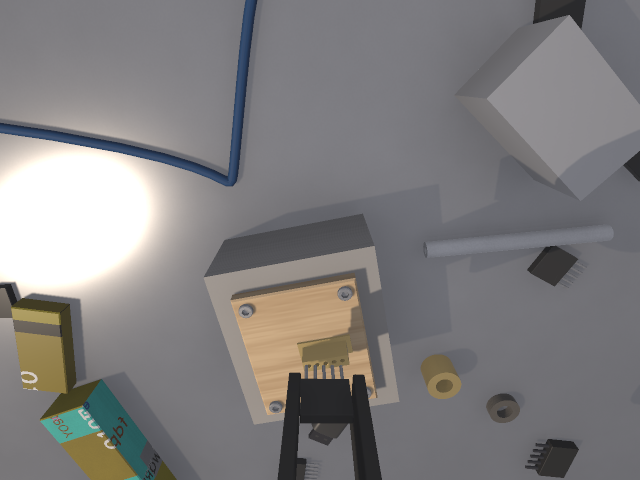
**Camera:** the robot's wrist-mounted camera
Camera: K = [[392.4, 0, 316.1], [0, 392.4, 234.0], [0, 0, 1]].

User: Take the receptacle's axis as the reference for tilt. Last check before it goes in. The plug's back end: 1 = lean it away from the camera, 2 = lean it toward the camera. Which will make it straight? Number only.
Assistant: 2

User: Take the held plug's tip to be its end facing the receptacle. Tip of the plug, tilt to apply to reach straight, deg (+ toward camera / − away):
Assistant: -3°

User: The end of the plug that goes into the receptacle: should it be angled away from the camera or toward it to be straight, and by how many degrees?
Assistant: Away from the camera, 3°

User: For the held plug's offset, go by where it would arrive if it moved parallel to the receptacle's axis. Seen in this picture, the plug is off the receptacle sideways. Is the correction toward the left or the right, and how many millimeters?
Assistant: Toward the right, 0.9 mm

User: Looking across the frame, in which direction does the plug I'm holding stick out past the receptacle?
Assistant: To the left.

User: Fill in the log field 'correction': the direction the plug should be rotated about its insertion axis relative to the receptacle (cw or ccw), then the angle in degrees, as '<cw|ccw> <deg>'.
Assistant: ccw 13

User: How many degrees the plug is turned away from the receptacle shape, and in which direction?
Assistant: 13° clockwise

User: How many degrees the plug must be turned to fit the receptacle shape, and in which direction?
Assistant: 13° counterclockwise
